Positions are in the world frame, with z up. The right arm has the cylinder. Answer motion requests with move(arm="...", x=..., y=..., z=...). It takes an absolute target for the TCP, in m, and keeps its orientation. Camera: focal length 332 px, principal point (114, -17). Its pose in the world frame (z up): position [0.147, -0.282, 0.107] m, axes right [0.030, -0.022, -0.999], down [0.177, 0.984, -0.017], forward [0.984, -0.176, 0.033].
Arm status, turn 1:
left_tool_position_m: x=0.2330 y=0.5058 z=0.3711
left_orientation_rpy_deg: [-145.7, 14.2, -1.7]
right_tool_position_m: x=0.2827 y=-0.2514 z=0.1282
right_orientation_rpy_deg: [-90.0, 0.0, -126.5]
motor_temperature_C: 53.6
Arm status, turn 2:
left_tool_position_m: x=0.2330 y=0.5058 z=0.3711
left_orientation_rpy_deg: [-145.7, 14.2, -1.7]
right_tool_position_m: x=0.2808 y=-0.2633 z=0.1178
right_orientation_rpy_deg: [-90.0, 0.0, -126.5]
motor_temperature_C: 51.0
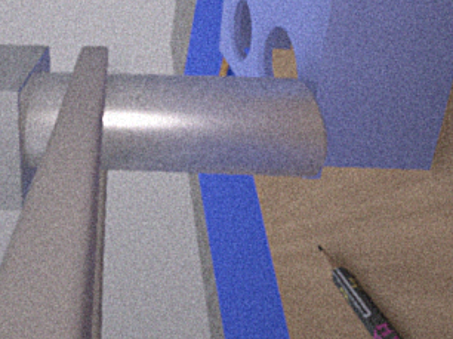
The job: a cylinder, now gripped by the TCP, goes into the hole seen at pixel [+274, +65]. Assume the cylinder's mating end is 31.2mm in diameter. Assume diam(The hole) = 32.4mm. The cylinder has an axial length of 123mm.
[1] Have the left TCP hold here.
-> move(arm="left", x=0.2330, y=0.5058, z=0.3711)

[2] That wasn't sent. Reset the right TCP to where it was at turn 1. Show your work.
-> Now at x=0.2808 y=-0.2633 z=0.1178
Move by x=0.0019 y=0.0119 z=0.0104
x: 0.2808 + 0.0019 = 0.2827
y: -0.2633 + 0.0119 = -0.2514
z: 0.1178 + 0.0104 = 0.1282
Final answer: move(arm="right", x=0.2827, y=-0.2514, z=0.1282)
